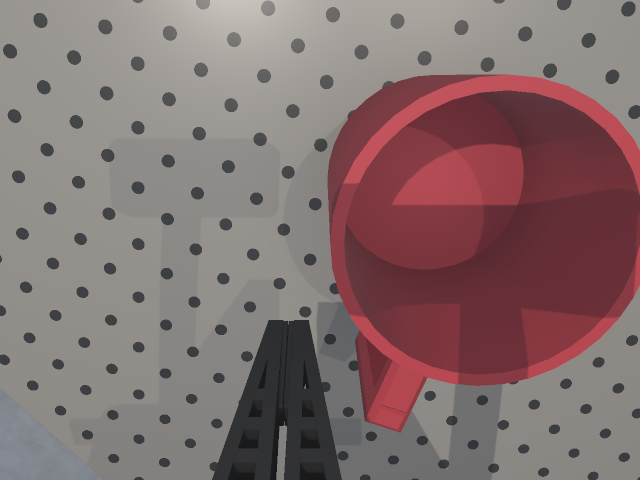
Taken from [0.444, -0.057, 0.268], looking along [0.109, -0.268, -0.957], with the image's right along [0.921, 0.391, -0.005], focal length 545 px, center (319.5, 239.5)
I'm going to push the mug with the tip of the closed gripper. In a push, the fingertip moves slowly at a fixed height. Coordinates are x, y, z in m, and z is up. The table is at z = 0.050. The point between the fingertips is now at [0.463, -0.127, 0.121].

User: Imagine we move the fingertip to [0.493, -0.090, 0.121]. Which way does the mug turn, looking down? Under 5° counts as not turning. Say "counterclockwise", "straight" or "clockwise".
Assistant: straight

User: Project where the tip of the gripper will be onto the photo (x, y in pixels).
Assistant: [437, 258]

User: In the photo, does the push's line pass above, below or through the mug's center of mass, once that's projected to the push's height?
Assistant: Through it

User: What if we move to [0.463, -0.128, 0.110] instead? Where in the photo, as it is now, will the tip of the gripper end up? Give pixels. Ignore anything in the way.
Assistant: [290, 316]

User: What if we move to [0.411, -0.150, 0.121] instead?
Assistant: [98, 333]
